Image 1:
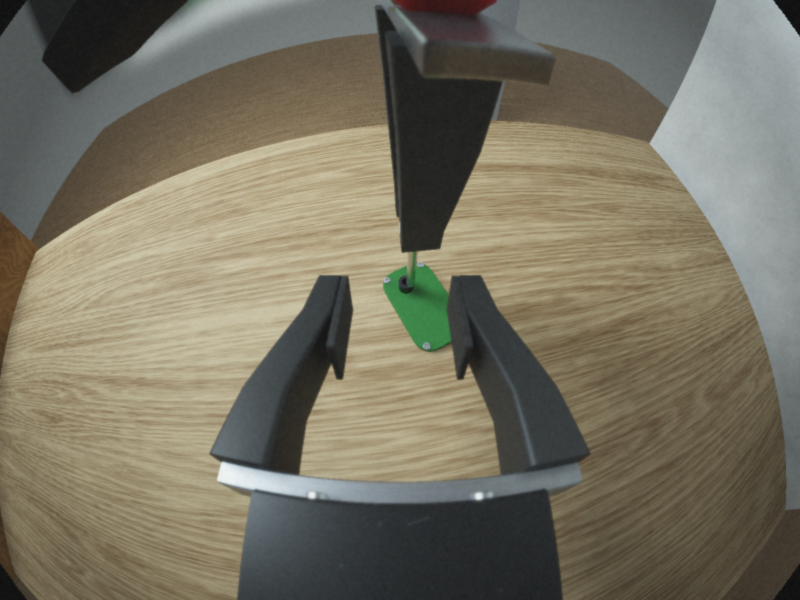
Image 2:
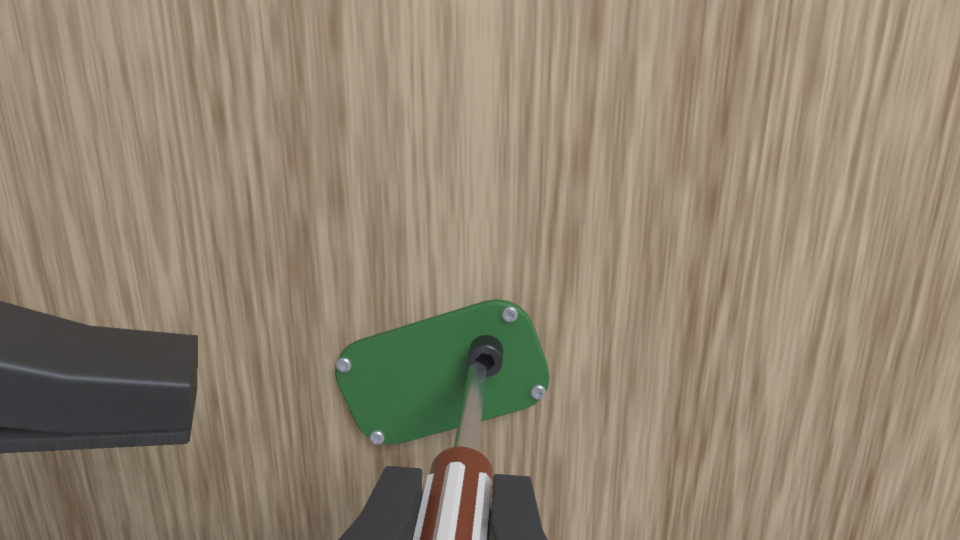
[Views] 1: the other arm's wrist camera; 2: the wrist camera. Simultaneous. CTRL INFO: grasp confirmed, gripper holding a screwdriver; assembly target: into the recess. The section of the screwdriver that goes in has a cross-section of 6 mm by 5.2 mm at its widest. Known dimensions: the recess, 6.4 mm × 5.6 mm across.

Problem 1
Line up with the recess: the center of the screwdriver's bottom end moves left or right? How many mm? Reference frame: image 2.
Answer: Right, 2.0 mm
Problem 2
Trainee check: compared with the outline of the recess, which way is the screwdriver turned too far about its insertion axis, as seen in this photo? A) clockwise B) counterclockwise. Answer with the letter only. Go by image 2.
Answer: A
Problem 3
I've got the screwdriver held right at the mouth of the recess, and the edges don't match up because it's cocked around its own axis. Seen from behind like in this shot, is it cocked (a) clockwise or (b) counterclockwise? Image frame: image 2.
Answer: a
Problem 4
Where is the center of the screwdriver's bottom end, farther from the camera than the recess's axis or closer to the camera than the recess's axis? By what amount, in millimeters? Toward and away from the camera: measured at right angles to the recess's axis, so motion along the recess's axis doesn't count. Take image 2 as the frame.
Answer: Farther, 2.9 mm
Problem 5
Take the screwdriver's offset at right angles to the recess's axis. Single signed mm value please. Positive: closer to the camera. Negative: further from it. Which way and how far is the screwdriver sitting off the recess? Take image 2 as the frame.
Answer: -2.9
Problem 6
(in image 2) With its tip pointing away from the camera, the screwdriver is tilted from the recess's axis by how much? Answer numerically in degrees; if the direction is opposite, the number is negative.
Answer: -1
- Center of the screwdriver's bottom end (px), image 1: [410, 283]
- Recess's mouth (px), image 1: [406, 281]
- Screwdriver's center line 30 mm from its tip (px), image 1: [412, 260]
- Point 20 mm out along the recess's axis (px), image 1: [406, 266]
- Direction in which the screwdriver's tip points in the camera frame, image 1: [-0.01, 0.44, 0.90]
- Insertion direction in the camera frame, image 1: [0.01, 0.44, 0.90]
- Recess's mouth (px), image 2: [485, 361]
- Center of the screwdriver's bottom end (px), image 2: [477, 369]
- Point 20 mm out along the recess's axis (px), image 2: [481, 394]
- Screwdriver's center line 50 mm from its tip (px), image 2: [462, 470]
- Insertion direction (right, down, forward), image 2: [0.06, -0.32, 0.94]
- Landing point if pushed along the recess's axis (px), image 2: [477, 369]
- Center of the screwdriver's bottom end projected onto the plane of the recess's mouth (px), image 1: [410, 283]
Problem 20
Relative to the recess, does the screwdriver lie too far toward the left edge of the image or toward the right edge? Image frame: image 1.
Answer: It lies too far toward the right edge.
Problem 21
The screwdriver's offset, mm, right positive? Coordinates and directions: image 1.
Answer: 3.1 mm
